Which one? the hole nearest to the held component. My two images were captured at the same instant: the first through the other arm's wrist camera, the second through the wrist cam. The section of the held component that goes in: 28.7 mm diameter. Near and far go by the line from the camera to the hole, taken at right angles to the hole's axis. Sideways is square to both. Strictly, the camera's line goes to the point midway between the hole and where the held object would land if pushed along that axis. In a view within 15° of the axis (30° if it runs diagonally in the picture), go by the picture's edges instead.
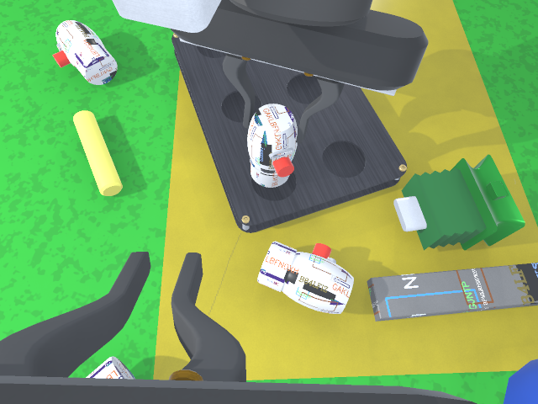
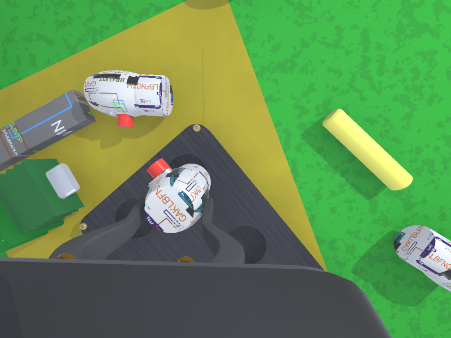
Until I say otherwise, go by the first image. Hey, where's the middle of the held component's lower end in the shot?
(270,171)
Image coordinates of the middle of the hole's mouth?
(274,180)
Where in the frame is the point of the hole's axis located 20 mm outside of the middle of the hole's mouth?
(275,166)
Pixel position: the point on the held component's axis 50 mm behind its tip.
(273,123)
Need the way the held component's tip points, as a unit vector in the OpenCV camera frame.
[-0.03, 0.54, 0.84]
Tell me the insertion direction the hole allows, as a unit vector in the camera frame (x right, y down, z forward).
[-0.03, 0.44, 0.90]
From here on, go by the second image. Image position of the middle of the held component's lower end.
(192,181)
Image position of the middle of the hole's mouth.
(186,175)
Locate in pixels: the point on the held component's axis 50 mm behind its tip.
(172,206)
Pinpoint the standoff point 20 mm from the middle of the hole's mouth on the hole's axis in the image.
(178,178)
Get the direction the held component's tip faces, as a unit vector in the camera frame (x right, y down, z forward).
[0.03, -0.18, 0.98]
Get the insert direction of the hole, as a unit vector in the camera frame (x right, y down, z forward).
[0.07, -0.08, 0.99]
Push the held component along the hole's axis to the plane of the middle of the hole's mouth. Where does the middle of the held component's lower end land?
(192,181)
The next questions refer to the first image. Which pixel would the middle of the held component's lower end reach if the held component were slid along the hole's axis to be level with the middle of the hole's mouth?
(270,173)
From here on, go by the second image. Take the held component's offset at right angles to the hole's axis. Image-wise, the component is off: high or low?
Low
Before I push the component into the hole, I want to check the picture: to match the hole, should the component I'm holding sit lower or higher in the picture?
higher
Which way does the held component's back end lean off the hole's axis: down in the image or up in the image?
Down
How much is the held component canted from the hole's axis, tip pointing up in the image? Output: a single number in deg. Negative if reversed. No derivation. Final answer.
+6
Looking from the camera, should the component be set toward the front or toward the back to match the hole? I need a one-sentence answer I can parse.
It should be set toward the back.
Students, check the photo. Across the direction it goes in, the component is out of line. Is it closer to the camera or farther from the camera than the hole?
Closer
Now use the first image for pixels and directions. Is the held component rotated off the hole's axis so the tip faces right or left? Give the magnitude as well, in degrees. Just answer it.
Right, 1 deg
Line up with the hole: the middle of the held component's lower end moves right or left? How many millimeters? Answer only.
Right, 3.5 mm
